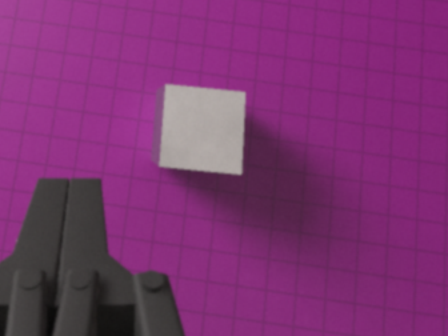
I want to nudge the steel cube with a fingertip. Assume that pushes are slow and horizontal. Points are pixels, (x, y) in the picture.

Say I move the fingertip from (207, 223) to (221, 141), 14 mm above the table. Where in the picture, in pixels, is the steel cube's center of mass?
(195, 128)

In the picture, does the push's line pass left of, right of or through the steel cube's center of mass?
Right of it

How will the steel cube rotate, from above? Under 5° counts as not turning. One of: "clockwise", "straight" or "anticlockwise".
anticlockwise
